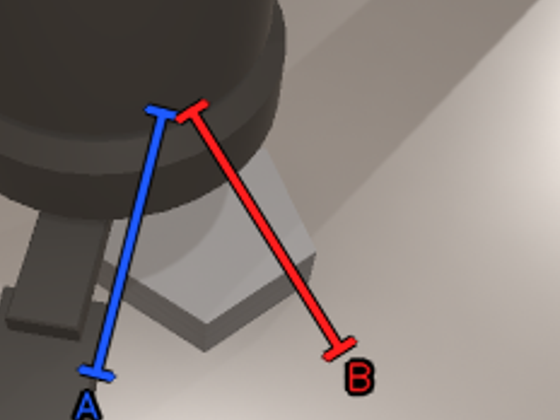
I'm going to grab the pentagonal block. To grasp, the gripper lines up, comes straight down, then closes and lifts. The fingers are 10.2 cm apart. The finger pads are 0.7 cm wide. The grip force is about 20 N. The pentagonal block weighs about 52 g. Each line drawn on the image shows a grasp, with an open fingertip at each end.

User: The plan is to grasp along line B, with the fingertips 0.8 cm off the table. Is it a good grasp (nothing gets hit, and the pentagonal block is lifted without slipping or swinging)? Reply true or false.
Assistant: true
